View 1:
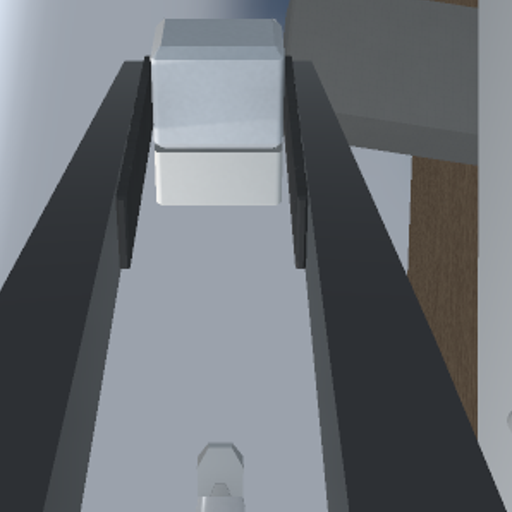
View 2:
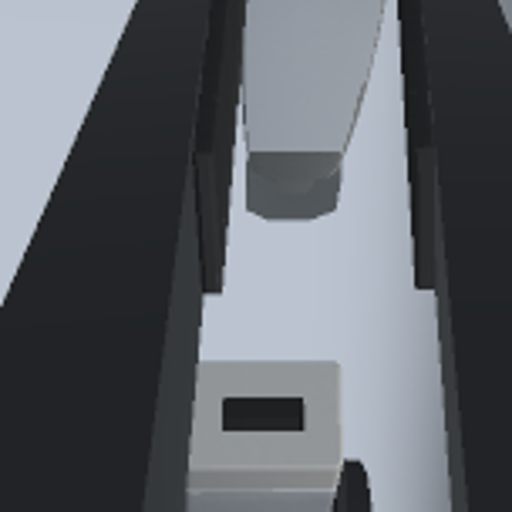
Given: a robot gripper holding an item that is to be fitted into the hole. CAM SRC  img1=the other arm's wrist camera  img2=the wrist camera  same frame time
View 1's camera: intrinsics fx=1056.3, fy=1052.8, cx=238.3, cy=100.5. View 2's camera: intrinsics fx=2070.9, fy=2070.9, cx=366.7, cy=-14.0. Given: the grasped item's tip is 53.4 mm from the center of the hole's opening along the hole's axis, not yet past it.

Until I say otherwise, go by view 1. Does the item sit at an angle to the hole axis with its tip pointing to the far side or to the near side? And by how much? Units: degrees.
0 degrees
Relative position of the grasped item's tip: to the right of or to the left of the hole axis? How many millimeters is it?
Left, 0.3 mm
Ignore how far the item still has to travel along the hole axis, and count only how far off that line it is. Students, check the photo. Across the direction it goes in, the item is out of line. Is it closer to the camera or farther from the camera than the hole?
Farther
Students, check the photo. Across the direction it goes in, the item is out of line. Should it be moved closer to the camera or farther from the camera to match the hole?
Closer
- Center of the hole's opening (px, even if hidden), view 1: (219, 184)
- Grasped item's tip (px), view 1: (220, 445)
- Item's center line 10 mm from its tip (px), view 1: (220, 487)
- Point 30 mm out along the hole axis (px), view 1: (221, 346)
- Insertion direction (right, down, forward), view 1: [0.00, -0.89, -0.45]
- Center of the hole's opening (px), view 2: (263, 414)
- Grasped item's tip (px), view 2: (288, 213)
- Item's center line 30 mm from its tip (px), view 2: (306, 65)
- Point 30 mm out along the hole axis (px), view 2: (274, 326)
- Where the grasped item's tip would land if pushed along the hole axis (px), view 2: (267, 391)
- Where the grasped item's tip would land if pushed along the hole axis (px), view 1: (217, 175)
